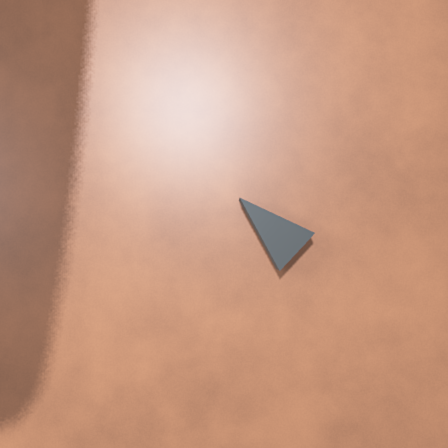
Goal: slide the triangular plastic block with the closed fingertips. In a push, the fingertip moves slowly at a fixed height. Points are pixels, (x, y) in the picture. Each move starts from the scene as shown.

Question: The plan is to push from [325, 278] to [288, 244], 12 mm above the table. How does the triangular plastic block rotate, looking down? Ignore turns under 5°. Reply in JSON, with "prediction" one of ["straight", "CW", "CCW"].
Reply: {"prediction": "straight"}

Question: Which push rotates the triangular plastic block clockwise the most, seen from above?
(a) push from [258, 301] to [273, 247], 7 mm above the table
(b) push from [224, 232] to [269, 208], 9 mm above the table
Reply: (b)
